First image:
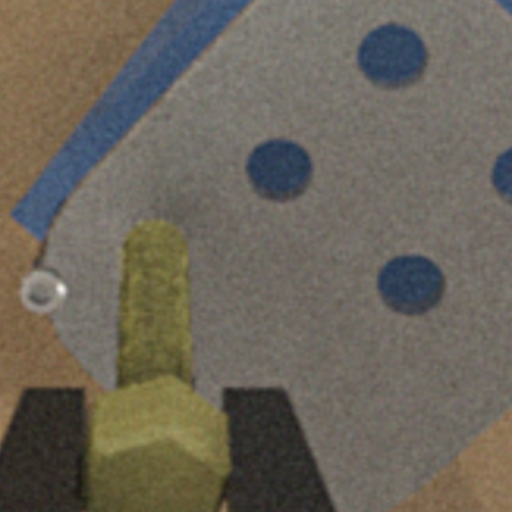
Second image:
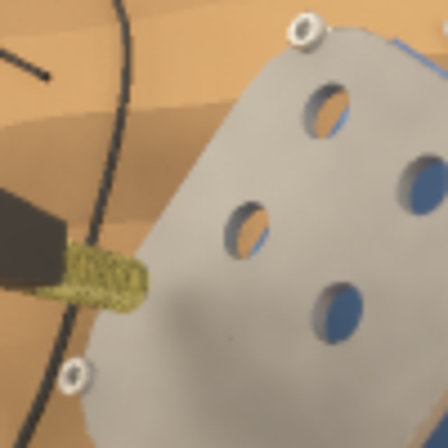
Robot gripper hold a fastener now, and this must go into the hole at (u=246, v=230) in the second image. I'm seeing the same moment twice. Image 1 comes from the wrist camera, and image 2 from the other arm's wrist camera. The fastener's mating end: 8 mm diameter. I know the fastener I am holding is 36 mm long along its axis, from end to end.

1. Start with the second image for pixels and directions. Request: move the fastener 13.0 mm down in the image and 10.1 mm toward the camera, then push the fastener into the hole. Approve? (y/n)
No. That move goes the wrong way. Swing the fastener's back end 4° up in the image and 8° away from the camera, pivoting on its tip. Shift the fastener 13.0 mm up in the image and 10.1 mm toward the camera. Then push it straight in.
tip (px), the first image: (154, 247)
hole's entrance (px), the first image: (279, 170)
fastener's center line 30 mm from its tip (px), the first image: (155, 438)
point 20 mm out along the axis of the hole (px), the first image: (282, 249)
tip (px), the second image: (128, 286)
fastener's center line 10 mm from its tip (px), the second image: (77, 274)
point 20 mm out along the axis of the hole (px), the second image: (140, 184)
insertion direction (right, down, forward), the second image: [0.52, 0.30, 0.80]
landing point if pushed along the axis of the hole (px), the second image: (163, 298)
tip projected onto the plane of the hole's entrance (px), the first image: (160, 221)
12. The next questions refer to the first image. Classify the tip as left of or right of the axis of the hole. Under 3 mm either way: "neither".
left
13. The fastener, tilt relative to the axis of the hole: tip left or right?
left
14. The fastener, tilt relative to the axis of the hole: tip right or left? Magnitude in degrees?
left, 6°
